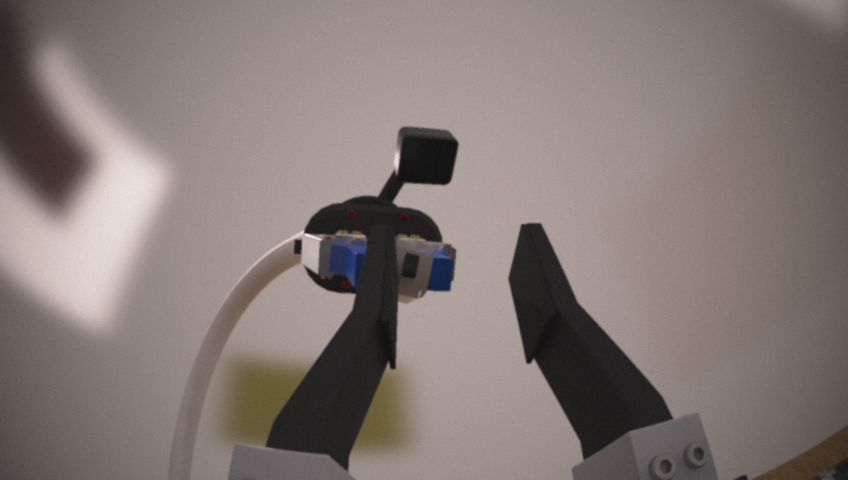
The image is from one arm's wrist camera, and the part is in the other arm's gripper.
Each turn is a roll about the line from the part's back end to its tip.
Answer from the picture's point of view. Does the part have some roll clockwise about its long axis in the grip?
Yes
